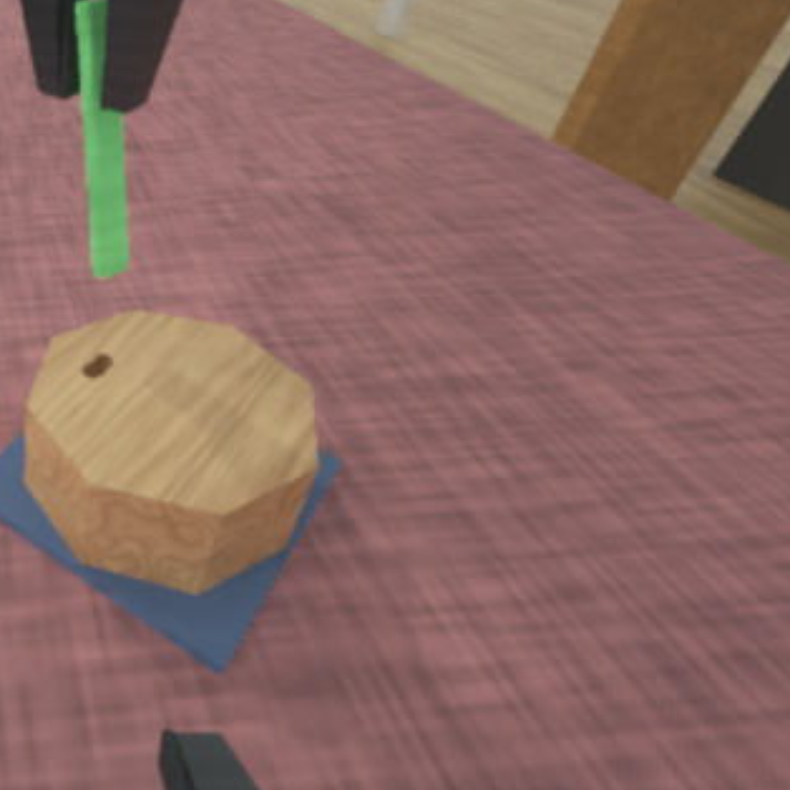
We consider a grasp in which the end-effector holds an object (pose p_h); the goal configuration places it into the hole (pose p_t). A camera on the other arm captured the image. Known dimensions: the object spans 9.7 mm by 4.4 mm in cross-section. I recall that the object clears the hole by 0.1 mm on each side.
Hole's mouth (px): (98, 364)
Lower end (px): (111, 271)
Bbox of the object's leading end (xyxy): [95, 266, 126, 277]
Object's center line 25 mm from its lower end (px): (105, 167)
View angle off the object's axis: 68.8°
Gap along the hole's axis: 18.8 mm
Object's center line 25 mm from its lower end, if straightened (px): (121, 175)
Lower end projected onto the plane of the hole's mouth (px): (104, 333)

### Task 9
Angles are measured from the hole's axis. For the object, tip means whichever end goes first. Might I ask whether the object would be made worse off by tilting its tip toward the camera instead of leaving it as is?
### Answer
Yes

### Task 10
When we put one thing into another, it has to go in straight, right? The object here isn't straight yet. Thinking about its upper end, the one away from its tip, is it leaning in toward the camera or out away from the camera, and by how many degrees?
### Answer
Out away from the camera, 11.3 degrees.

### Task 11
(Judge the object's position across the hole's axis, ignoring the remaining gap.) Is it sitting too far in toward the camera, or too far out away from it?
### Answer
Too far out away from it

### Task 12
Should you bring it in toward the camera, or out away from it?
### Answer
In toward the camera

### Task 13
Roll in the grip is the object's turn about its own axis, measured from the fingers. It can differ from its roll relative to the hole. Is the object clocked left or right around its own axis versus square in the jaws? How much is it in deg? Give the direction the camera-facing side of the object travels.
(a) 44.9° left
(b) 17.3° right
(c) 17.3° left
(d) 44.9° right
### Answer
c

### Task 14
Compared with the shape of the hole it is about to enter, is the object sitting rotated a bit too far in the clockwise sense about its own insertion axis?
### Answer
Yes

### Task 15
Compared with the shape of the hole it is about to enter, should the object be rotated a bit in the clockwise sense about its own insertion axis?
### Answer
No

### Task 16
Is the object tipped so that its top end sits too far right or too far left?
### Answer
left

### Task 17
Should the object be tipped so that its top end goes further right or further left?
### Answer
right
